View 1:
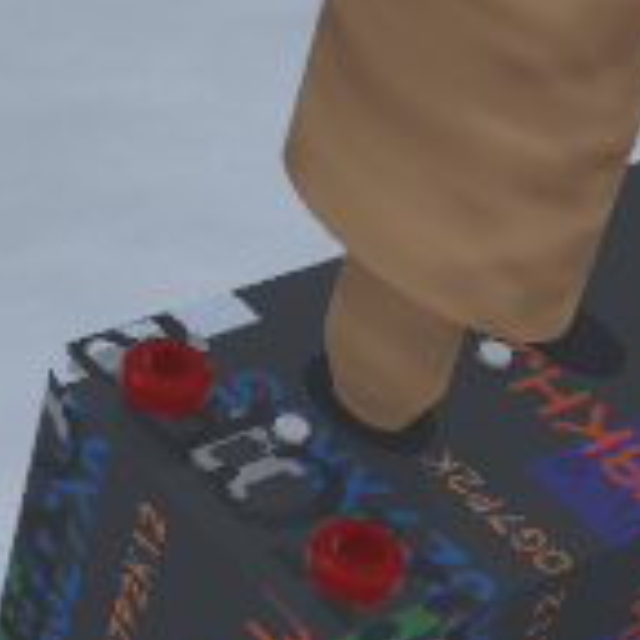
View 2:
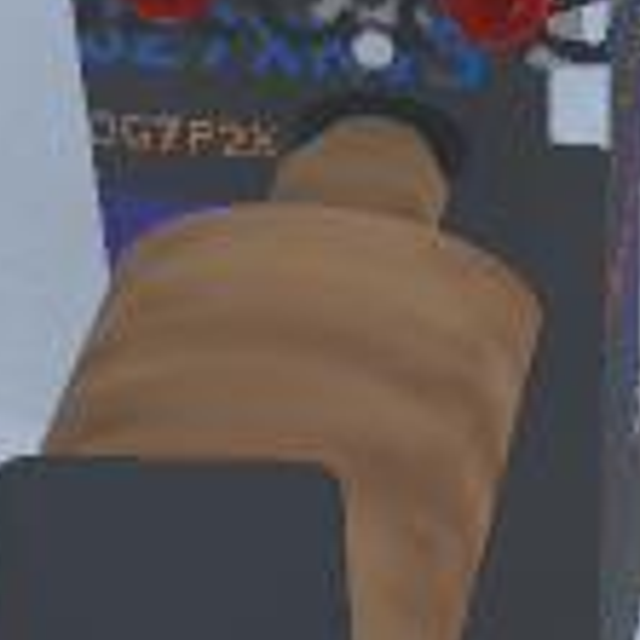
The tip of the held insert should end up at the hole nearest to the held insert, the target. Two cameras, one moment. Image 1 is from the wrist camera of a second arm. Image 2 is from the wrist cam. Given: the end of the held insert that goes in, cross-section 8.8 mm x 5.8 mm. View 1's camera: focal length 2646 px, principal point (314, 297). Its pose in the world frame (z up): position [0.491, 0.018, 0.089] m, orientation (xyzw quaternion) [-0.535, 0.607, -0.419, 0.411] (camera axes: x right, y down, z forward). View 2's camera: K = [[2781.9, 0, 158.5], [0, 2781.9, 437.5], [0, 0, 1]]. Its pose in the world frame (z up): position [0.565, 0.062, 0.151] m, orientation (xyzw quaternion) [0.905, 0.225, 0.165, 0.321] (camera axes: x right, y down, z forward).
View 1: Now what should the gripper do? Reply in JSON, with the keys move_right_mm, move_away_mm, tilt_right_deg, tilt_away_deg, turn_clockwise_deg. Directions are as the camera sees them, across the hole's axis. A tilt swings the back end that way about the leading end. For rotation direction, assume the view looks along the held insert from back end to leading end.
{"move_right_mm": 0.0, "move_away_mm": 0.2, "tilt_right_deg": 0, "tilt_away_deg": 0, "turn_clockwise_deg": 0}
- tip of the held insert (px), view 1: (370, 402)
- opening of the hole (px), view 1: (370, 401)
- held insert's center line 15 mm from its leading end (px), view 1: (435, 193)
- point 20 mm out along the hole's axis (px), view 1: (457, 119)
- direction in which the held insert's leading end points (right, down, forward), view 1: [-0.23, 0.79, 0.57]
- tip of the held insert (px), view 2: (376, 144)
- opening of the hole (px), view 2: (379, 144)
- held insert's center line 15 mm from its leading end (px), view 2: (313, 328)
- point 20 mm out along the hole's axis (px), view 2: (294, 396)
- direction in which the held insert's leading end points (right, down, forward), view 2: [0.26, -0.67, 0.70]
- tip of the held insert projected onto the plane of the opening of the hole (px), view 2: (376, 142)
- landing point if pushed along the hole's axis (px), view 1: (370, 404)
